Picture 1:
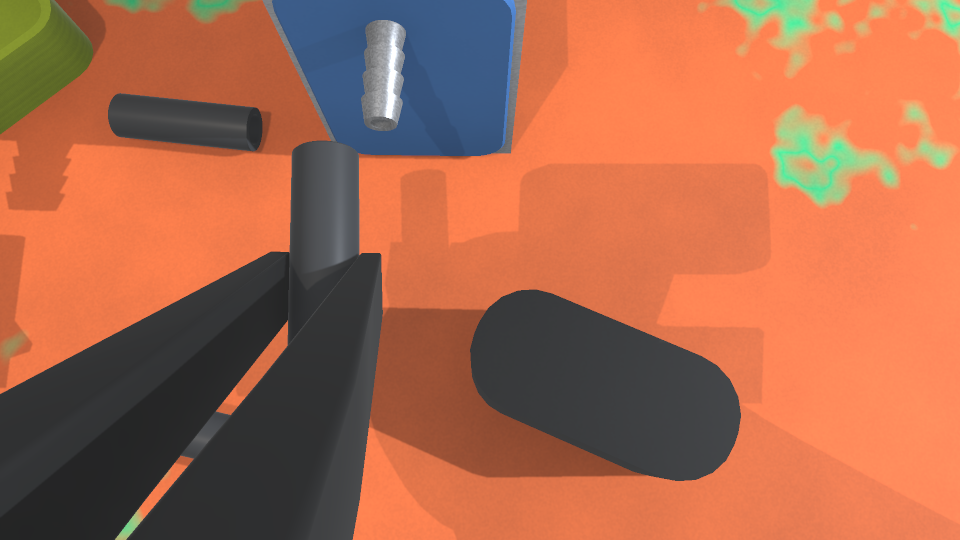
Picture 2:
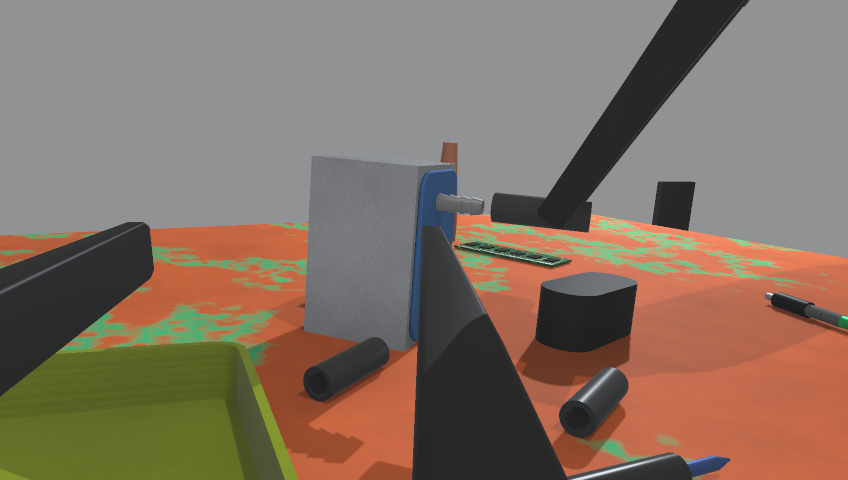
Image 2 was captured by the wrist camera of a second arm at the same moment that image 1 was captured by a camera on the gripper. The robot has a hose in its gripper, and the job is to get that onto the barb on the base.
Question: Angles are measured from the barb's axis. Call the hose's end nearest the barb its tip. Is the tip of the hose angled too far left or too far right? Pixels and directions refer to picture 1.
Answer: Too far left

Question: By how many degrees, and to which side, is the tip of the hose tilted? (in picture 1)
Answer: 3° to the left

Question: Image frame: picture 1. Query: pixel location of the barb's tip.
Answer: (380, 123)

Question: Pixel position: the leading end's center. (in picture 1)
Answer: (325, 154)

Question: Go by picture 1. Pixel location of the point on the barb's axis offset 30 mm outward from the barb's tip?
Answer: (372, 282)

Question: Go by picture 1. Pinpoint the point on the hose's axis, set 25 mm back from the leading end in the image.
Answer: (324, 290)

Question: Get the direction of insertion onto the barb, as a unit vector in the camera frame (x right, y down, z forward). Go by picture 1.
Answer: [0.01, -0.97, 0.25]

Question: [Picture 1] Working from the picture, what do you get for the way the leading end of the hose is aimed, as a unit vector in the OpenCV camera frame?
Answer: [-0.05, -0.97, 0.25]

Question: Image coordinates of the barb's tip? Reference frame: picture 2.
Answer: (482, 207)

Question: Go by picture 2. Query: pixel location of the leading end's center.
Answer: (493, 207)

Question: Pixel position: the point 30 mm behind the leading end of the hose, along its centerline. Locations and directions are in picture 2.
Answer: (570, 215)

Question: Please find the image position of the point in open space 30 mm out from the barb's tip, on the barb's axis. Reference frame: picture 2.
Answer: (555, 215)

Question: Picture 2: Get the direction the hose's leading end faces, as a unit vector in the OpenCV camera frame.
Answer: [-0.95, -0.12, 0.28]

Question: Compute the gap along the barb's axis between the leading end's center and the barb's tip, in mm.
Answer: 7 mm

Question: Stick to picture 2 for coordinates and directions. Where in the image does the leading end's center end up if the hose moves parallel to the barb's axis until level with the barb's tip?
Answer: (476, 205)

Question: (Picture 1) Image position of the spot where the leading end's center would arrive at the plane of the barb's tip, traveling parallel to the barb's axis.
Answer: (328, 119)
